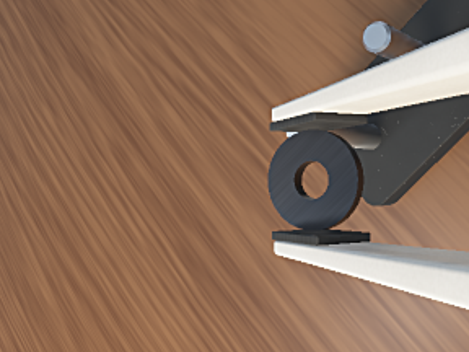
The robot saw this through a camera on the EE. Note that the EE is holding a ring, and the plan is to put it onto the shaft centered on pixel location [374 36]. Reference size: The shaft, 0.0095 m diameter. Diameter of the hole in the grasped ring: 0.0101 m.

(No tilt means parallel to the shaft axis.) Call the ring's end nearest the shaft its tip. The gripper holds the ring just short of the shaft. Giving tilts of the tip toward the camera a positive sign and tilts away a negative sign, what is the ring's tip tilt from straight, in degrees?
-5°
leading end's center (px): (318, 180)
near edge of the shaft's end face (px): (386, 37)
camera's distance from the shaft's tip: 17.7 cm
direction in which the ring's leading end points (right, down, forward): [0.48, -0.01, 0.88]
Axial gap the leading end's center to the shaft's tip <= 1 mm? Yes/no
no
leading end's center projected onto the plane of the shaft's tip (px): (350, 180)
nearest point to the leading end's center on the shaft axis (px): (344, 22)
